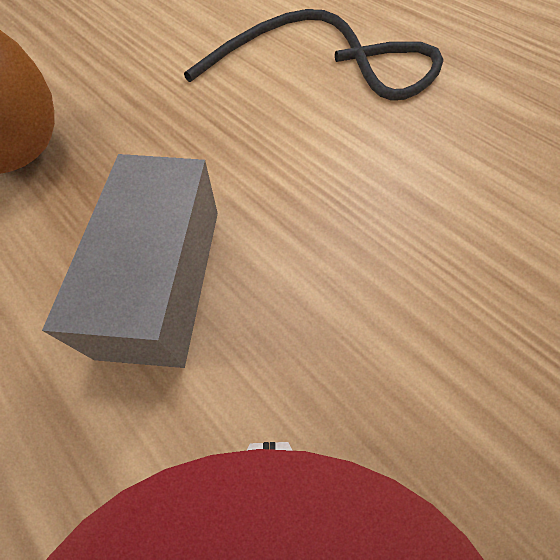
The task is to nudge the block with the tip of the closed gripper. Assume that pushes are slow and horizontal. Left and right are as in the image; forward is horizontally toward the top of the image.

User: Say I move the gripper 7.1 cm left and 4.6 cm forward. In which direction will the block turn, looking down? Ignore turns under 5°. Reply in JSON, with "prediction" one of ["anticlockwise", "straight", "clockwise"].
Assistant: {"prediction": "clockwise"}
